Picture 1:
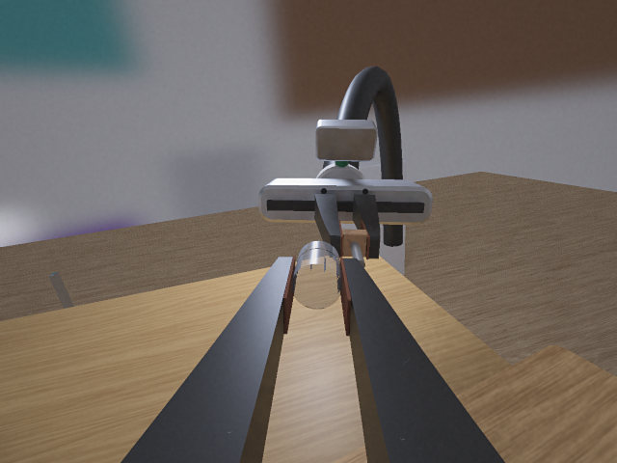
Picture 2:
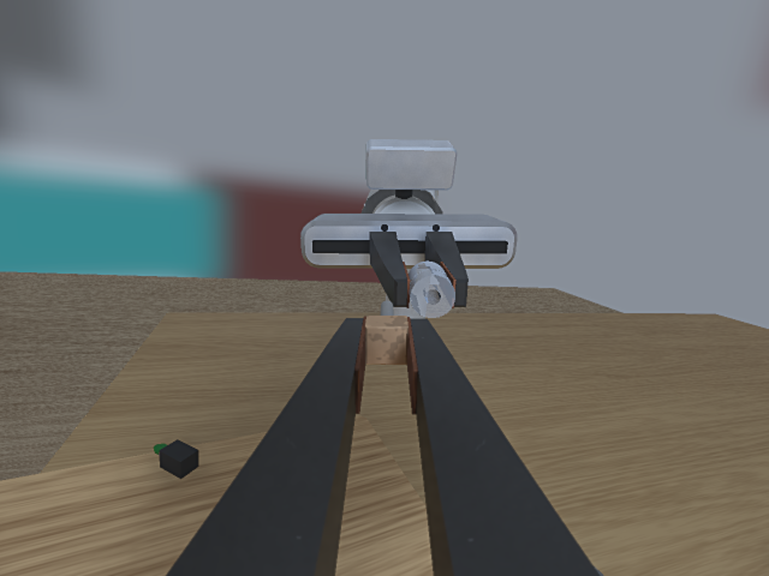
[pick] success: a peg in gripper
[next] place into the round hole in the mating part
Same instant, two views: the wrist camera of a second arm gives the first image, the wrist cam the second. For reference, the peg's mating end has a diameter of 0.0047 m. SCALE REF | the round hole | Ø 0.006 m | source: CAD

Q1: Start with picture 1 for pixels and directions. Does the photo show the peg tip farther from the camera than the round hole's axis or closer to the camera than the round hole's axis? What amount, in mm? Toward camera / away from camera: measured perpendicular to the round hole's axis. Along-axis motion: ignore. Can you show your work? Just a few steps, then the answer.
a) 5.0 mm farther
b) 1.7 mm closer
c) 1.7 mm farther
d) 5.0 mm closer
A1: Picture 1: tip at [360, 265], round hole at [318, 260]
Picture 2: tip at [386, 306], round hole at [432, 297]
Let g be the gap along the axis, d the offset away from picture 1's camera, and s the offset to the right in picture 1
s ≈ 17.0 mm
In picture 1 it looks -0.8 mm out along the axis: 0.39 g - 0.91 d + 0.17 s = -0.8
In picture 2 it looks -2.7 mm out along the axis: 0.35 g + 0.82 d - 0.45 s = -2.7
Solving: g = 2.3 mm, d = 5.0 mm
Answer: a
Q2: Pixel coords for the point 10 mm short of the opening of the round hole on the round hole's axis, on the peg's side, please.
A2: [319, 251]
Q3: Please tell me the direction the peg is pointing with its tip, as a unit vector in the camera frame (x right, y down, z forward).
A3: [-0.06, 0.29, -0.95]
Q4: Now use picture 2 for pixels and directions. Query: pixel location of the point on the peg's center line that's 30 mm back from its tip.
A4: [386, 341]
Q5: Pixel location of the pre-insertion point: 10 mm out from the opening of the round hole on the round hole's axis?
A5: [436, 306]
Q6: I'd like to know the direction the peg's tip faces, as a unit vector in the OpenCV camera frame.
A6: [0.01, -0.30, 0.95]
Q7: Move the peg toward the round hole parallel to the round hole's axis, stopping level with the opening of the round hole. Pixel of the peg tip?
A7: [386, 303]
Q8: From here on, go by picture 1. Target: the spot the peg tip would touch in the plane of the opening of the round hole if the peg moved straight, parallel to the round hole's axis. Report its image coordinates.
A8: [360, 268]
